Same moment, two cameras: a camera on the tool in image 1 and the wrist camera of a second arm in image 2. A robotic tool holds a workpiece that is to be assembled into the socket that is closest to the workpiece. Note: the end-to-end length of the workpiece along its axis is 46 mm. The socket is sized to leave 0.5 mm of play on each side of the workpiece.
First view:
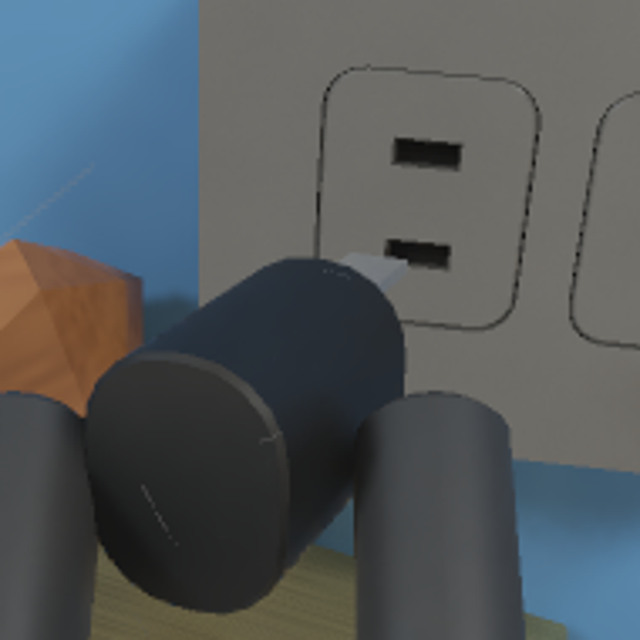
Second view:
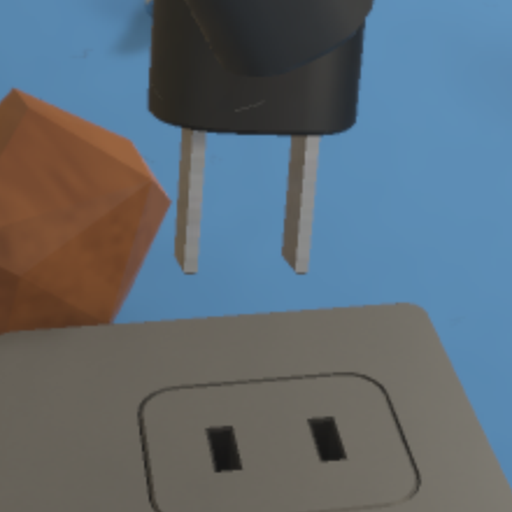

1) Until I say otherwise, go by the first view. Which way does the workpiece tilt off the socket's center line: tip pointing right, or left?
Right
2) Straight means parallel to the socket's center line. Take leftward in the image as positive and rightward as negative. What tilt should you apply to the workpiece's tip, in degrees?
15°
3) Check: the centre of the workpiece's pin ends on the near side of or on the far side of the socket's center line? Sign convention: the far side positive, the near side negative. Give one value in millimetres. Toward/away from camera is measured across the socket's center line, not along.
+4.8
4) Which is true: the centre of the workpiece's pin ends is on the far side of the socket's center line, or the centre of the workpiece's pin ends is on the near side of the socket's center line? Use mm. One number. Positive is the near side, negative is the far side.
-4.8
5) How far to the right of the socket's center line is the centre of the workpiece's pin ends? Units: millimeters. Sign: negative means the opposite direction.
-2.1
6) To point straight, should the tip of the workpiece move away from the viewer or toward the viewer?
toward
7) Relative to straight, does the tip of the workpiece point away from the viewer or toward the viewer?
away
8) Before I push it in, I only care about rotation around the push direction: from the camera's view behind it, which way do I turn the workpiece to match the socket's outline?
Clockwise
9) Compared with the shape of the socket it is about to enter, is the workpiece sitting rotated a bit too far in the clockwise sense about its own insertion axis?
No
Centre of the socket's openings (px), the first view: (421, 205)
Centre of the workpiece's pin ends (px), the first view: (377, 319)
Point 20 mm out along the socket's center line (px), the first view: (408, 269)
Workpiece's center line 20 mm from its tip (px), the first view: (307, 380)
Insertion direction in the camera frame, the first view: [0.13, -0.53, 0.84]
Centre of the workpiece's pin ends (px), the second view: (240, 266)
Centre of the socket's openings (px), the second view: (275, 443)
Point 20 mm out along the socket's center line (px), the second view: (281, 306)
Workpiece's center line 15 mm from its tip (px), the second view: (249, 138)
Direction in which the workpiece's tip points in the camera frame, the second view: [-0.09, 0.97, 0.24]
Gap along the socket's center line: 24.0 mm
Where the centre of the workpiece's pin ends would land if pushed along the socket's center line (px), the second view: (235, 432)
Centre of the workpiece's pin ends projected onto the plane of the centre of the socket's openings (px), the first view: (397, 238)
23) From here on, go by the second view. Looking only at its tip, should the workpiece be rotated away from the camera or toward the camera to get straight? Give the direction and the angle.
Away from the camera, 15°
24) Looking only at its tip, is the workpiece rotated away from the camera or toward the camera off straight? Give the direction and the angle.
Toward the camera, 15°
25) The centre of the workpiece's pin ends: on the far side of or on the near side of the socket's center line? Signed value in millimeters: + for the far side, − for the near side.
+1.8
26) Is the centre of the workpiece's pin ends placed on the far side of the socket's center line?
Yes
